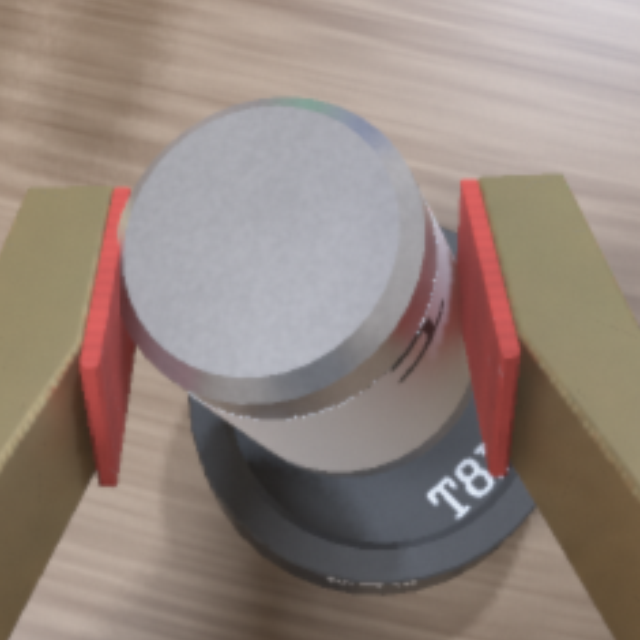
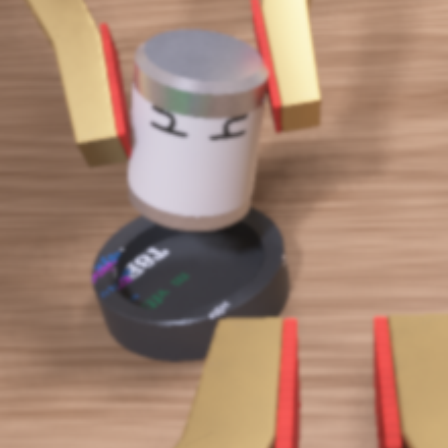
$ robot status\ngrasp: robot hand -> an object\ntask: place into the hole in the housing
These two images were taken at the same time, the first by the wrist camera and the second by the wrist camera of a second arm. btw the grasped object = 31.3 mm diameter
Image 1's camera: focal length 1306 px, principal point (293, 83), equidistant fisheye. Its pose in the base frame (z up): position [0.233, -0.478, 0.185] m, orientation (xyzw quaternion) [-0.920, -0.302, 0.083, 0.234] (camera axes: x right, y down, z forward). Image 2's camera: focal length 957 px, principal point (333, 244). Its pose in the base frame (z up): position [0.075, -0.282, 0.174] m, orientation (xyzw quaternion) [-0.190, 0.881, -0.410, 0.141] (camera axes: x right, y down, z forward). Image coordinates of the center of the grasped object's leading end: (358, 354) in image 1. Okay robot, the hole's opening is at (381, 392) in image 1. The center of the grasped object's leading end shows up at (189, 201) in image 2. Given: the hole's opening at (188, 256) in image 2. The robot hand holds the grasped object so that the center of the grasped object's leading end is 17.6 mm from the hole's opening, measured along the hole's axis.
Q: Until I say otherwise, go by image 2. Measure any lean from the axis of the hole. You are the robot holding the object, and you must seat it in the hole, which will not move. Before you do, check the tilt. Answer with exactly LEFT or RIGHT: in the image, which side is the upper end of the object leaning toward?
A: RIGHT
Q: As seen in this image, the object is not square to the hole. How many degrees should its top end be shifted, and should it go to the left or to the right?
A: 15.2 degrees, to the left
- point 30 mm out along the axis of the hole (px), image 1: (394, 322)
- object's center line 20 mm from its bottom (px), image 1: (315, 305)
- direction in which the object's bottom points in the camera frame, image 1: [0.27, 0.45, 0.85]
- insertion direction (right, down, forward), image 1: [0.01, 0.48, 0.88]
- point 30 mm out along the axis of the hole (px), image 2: (165, 163)
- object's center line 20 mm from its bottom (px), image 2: (196, 133)
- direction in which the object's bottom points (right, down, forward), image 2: [-0.17, 0.80, 0.57]
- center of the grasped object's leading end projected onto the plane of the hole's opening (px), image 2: (201, 253)
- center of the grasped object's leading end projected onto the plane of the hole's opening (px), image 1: (353, 392)
